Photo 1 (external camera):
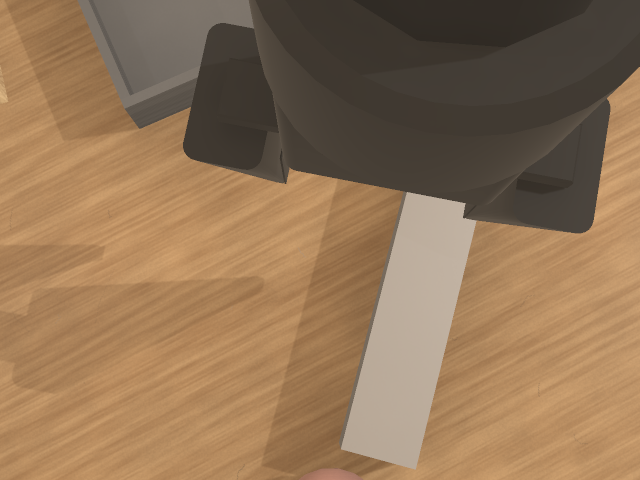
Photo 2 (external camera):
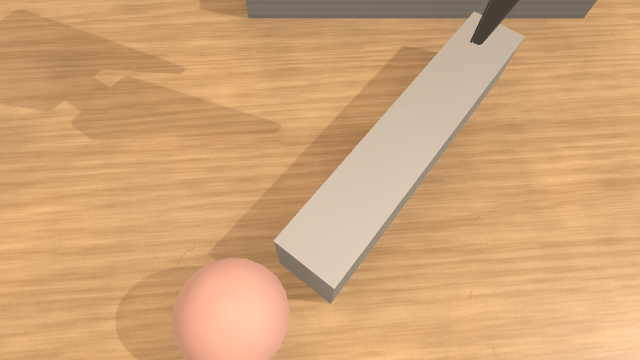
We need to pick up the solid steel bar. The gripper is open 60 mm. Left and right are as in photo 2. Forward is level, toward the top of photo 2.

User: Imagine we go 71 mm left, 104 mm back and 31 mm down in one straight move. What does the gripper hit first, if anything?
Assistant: Nothing
